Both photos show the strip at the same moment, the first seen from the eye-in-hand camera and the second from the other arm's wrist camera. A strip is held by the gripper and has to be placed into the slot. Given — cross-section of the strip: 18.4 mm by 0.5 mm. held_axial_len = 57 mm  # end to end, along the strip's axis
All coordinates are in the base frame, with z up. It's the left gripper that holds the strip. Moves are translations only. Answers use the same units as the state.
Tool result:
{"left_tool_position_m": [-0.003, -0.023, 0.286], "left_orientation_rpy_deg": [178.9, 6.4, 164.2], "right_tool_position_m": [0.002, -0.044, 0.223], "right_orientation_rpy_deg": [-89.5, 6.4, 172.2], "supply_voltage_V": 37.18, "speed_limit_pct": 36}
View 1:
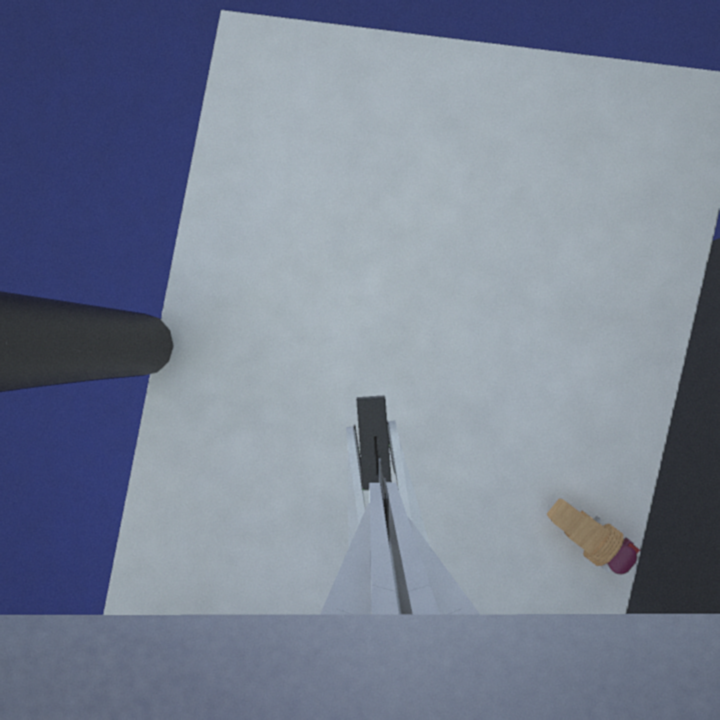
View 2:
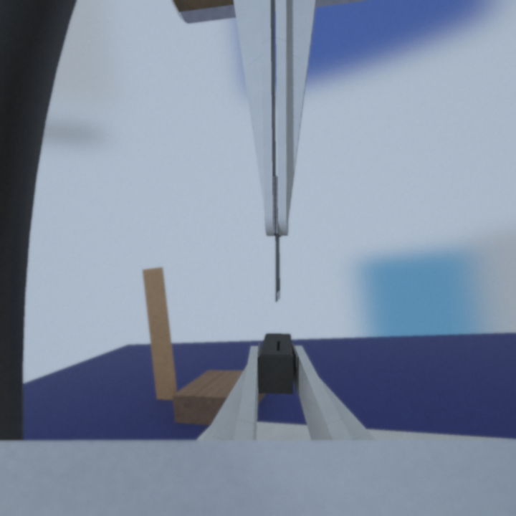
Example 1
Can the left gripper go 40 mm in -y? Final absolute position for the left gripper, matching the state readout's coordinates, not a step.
[-0.003, -0.063, 0.286]
